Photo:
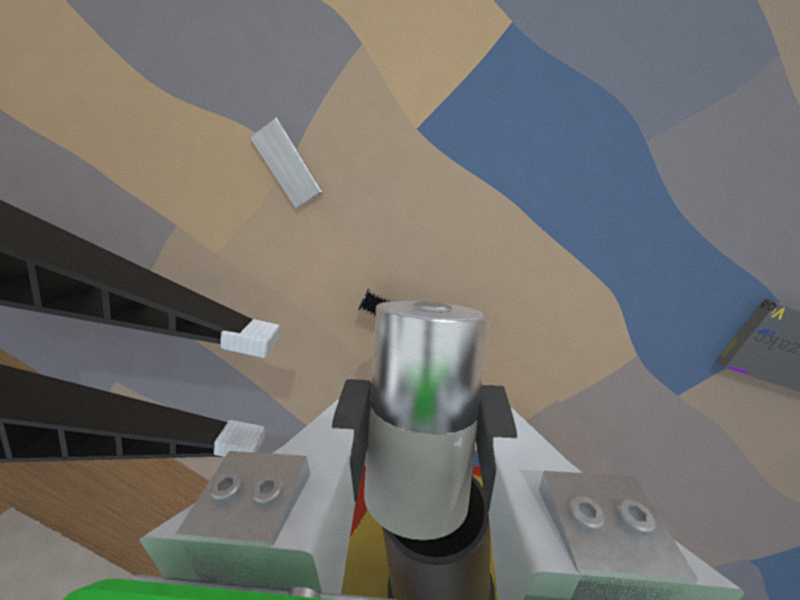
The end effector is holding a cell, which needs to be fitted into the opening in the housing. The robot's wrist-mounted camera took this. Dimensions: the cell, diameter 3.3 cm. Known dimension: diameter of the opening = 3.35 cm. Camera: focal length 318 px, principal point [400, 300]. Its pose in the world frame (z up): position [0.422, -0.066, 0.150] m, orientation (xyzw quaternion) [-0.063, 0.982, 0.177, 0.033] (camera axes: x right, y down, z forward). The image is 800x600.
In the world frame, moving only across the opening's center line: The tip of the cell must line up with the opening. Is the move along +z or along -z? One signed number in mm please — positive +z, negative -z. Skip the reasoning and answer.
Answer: -4.0
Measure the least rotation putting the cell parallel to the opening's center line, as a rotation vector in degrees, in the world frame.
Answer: [-13, -3, 8]
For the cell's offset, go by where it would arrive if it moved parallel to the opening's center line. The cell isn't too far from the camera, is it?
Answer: No, it isn't.
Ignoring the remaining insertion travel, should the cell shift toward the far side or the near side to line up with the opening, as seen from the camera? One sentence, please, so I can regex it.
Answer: It should shift toward the far side.
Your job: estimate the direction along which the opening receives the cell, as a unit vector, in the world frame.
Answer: [-0.20, 0.98, 0.00]
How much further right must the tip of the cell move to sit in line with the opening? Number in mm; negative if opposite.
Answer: 5.8
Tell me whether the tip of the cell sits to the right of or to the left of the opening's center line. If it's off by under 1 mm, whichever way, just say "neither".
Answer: Left
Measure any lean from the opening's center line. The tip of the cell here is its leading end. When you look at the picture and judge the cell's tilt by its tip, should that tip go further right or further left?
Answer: The tip should go further right.
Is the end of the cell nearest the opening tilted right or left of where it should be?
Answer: left
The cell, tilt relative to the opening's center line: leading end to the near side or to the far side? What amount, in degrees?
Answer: Near side, 12 deg
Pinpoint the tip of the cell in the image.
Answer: [415, 495]
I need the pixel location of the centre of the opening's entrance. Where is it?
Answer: [434, 503]
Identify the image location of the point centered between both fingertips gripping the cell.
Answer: [423, 402]
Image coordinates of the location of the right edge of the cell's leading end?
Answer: [466, 499]
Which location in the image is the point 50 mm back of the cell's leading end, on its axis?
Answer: [428, 344]
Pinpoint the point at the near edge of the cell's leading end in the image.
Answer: [420, 540]
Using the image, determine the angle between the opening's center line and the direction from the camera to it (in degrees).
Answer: 37 deg
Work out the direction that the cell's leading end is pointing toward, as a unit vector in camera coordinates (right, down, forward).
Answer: [-0.07, 0.99, 0.13]
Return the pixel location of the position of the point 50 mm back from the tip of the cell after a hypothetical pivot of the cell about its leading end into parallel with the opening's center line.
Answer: [402, 359]
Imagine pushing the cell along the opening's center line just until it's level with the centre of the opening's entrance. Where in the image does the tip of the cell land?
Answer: [417, 514]
